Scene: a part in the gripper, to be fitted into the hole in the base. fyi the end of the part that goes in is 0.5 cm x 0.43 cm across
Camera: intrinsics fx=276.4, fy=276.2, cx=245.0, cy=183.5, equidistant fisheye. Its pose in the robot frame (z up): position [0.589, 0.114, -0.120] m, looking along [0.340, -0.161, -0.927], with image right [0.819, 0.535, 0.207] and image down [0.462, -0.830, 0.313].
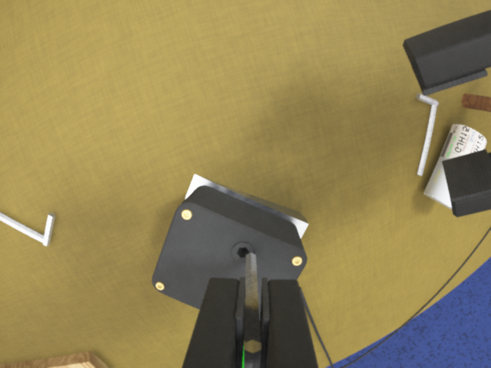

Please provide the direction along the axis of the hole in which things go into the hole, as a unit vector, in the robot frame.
[0.27, 0.04, -0.96]

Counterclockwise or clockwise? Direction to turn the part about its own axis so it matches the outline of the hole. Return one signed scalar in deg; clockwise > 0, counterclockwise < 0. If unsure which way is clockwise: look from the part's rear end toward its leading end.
23

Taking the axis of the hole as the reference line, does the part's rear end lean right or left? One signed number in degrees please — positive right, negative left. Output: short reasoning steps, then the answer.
Leading end at x=250, y=257
50 mm back along its center line: x=252, y=336
If it were straight, that would be at x=245, y=336
The difference has a component of 6.7 px right
At about 3.61 px/mm, that's 6.7 / 3.61 = 1.9 mm
Its rear end leans asin(1.9 / 50) = 2° that way, so its leading end points left
=> 2

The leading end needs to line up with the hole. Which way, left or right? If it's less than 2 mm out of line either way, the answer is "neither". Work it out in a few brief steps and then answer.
Leading end at x=250, y=257, hole at x=243, y=252
Gap along the axis ≈ 1.2 mm
Pushed straight in, it lands at x=250, y=255
Its miss has a component of 8.0 px right
Scale that way ≈ 2.28 px/mm
Offset = 8.0 / 2.28 = 3.5 mm
=> left

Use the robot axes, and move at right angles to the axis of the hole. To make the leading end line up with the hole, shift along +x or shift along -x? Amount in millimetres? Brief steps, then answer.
Move right ≈ -3.5 mm, along [0.85, 0.46, 0.26]
Move to the far side ≈ -1.2 mm, along [0.46, -0.89, 0.09]
x: -3.5 × 0.85 + -1.2 × 0.46 = -3.5 mm
=> 3.5 mm -x

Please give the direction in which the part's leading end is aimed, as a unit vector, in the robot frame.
[0.24, 0.02, -0.97]

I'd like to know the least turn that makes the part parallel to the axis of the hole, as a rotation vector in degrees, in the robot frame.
[1, -2, 0]

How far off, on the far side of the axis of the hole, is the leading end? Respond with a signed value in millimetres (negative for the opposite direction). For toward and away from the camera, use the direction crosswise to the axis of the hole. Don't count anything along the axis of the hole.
1.2

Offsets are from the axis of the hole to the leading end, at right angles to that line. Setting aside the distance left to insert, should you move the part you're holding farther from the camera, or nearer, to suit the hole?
Nearer

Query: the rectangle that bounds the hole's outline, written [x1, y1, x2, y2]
[236, 247, 249, 257]

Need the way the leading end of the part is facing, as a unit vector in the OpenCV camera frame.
[0.01, -0.21, 0.98]
